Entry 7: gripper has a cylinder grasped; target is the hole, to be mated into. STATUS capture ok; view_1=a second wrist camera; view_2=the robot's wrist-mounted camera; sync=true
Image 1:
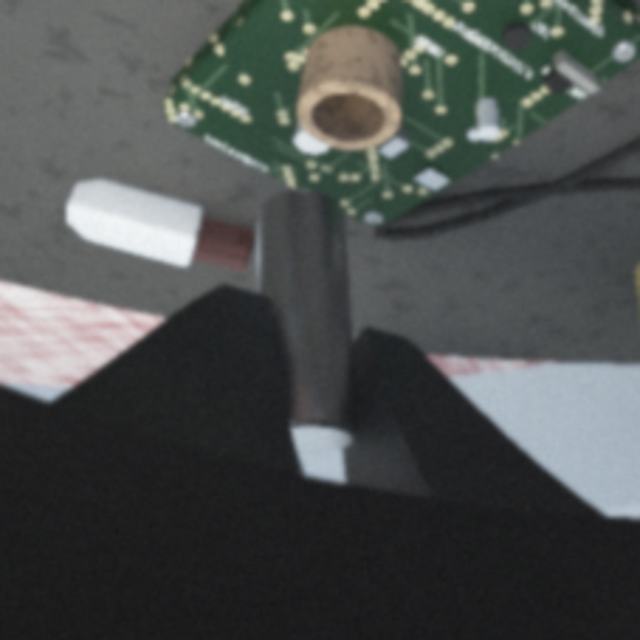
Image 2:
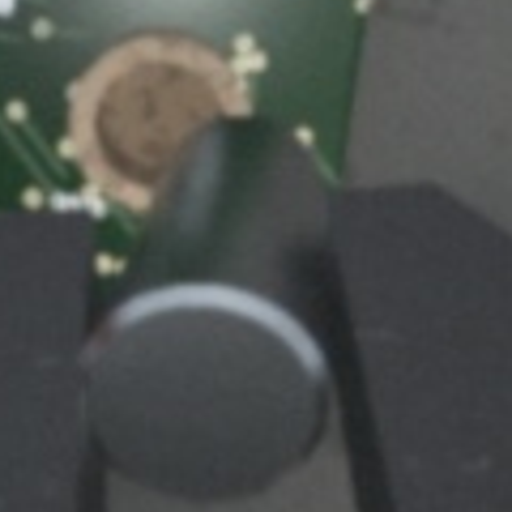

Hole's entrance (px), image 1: [348, 118]
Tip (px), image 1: [300, 212]
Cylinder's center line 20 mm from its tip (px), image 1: [303, 330]
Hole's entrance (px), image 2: [160, 125]
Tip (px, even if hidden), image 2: [242, 189]
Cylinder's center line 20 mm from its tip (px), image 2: [224, 285]
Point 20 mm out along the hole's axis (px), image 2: [157, 162]
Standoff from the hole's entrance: 23.4 mm
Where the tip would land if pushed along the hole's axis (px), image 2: [228, 141]
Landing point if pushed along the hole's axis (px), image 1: [318, 98]

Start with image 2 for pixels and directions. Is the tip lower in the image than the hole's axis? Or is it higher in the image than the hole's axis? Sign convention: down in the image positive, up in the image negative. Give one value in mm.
1.6

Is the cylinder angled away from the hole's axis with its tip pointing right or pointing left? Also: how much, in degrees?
7 deg right

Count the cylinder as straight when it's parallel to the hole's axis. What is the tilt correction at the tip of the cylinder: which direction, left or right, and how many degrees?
Left, 7°

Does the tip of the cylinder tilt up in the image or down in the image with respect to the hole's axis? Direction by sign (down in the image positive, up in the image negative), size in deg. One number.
-6

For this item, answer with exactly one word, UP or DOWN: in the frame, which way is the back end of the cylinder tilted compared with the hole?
DOWN

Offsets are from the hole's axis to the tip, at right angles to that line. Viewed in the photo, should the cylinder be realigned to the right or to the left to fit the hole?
Left

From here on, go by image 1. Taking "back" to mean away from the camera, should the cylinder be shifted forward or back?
back

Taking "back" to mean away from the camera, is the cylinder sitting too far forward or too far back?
too far forward

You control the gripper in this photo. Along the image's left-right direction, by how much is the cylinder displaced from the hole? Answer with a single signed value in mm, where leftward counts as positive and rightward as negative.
+5.6 mm

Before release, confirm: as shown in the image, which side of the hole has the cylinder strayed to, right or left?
Left
